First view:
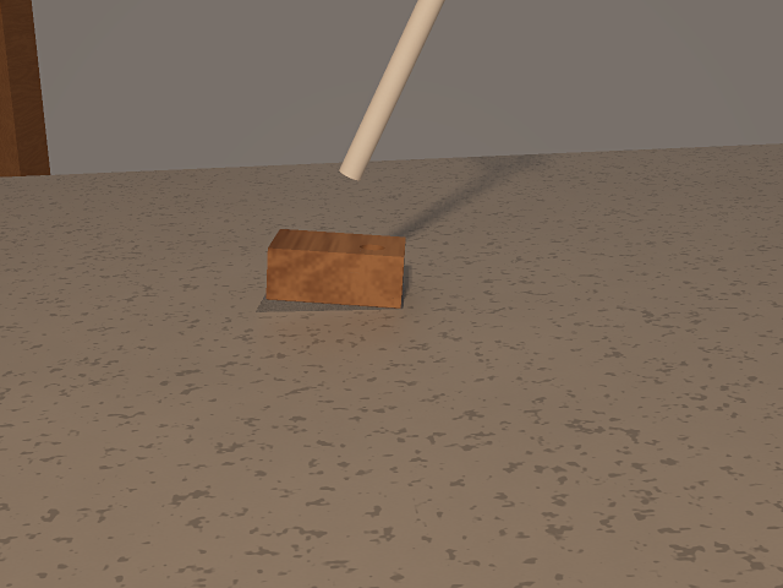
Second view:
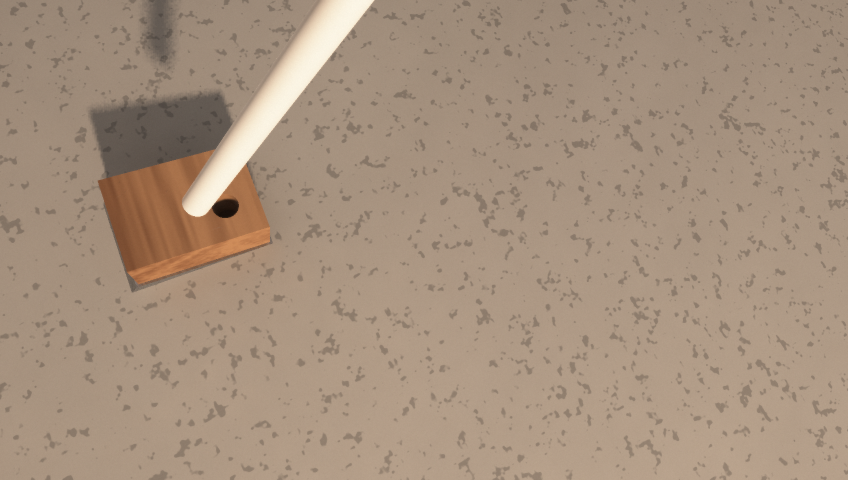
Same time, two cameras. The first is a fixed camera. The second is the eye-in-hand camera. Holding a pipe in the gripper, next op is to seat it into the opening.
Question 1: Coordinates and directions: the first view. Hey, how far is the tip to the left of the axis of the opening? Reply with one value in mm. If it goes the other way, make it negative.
9.8

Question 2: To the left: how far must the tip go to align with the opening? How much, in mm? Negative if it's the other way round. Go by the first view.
-9.8

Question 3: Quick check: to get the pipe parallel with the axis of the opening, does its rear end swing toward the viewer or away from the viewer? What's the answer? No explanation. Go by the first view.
away

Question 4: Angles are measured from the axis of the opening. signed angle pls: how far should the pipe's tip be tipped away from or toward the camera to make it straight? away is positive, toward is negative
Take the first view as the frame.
-3.8°

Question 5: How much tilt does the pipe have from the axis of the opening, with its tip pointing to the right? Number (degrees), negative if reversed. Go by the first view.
-21.7

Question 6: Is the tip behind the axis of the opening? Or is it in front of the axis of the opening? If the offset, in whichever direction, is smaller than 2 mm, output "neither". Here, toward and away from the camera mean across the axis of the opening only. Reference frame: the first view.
in front

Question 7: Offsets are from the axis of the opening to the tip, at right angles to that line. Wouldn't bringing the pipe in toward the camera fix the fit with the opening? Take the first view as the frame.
No
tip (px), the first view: (349, 175)
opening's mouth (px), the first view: (372, 247)
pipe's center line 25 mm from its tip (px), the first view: (378, 113)
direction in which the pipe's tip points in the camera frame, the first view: [-0.43, 0.86, 0.28]
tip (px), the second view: (196, 203)
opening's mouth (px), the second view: (225, 205)
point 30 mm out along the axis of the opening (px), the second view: (218, 174)
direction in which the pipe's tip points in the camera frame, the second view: [-0.56, 0.34, 0.75]
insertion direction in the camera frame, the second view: [-0.23, 0.28, 0.93]
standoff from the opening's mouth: 28.0 mm
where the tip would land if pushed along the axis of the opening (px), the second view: (205, 230)
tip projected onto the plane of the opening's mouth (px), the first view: (345, 249)

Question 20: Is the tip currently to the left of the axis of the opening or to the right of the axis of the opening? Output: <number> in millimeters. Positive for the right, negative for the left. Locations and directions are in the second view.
-9.0

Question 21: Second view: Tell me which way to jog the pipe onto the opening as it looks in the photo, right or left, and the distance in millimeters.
Right, 9.0 millimeters

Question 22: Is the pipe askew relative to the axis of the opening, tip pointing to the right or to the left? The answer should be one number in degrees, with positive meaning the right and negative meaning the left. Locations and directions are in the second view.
-22.0

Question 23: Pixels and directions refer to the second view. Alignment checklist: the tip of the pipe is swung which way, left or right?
left
